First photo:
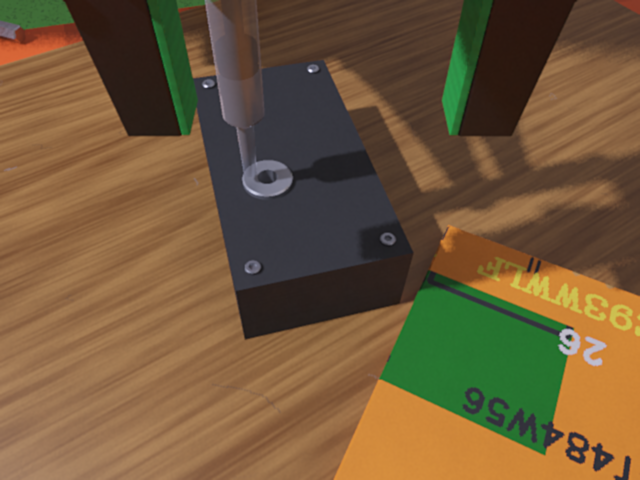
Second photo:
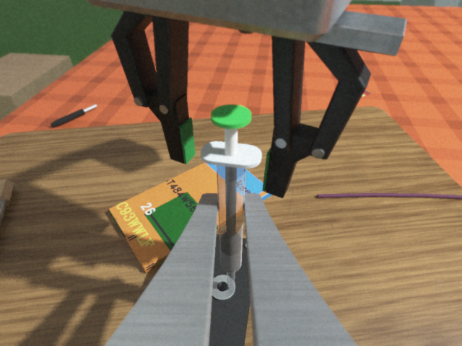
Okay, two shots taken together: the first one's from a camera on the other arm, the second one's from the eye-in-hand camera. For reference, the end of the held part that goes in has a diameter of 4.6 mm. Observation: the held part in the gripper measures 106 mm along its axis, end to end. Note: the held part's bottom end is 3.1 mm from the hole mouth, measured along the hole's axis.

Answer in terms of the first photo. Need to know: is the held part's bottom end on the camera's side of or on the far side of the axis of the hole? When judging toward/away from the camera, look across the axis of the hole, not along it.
Camera's side
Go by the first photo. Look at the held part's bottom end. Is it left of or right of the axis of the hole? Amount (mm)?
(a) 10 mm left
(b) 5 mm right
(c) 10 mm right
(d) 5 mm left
d
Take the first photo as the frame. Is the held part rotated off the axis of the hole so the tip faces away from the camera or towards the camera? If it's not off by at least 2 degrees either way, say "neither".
neither
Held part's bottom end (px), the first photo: (250, 172)
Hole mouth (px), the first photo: (267, 176)
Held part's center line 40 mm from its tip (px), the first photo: (236, 50)
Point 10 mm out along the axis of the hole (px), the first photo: (265, 151)
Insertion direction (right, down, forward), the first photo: [-0.03, 0.61, 0.79]
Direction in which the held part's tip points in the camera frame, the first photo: [-0.03, 0.59, 0.81]
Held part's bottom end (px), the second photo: (231, 285)
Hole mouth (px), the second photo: (222, 286)
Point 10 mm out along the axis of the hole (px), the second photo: (221, 277)
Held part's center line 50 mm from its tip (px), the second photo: (231, 227)
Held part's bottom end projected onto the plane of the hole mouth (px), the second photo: (231, 287)
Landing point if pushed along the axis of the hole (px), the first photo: (251, 179)
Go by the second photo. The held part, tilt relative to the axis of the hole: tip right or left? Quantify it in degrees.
Left, 0.6 degrees
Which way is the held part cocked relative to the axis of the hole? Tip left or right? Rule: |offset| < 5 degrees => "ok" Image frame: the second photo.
ok
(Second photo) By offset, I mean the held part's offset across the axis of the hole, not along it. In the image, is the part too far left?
No
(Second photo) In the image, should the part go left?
Yes
